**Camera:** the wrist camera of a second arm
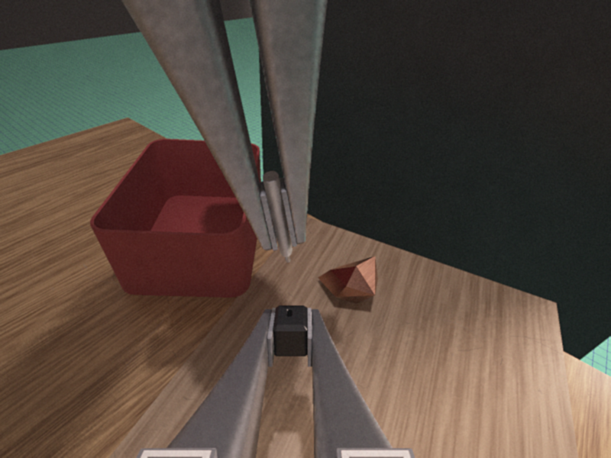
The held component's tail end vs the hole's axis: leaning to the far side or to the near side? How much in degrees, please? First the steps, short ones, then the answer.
If it were straight, the held component would be seen about 61° from end-on
It's seen about 58° from end-on
Its tail end leans 61 - 58 = 3° to the near side, so its tip points to the far side
Answer: Near side, 3°

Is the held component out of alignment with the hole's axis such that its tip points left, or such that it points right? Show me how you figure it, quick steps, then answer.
Tip at (287, 259)
30 mm back along its center line: (273, 192)
If it were straight, that would be at (286, 189)
The difference has a component of 12.5 px left
At about 2.7 px/mm, that's 12.5 / 2.7 = 4.6 mm
Its tail end leans asin(4.6 / 30) = 9° that way, so its tip points right
Answer: Right

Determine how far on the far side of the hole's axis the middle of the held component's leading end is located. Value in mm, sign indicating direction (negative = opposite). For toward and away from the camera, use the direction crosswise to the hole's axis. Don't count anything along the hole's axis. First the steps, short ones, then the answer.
Tip at (287, 259), hole at (289, 312)
Gap along the axis ≈ 28.1 mm
Pushed straight in, it lands at (289, 314)
Its miss has a component of 2.2 px to the near side
Scale that way ≈ 1.42 px/mm
Offset = 2.2 / 1.42 = 1.5 mm
Answer: -1.5

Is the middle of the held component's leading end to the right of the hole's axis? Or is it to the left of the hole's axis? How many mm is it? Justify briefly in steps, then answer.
Tip at (287, 259), hole at (289, 312)
Gap along the axis ≈ 28.1 mm
Pushed straight in, it lands at (289, 314)
Its miss has a component of 0.3 px left
Scale that way ≈ 2.23 px/mm
Offset = 0.3 / 2.23 = 0.1 mm
Answer: Left, 0.1 mm

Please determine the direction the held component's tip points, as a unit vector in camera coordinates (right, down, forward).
[0.15, 0.87, 0.46]
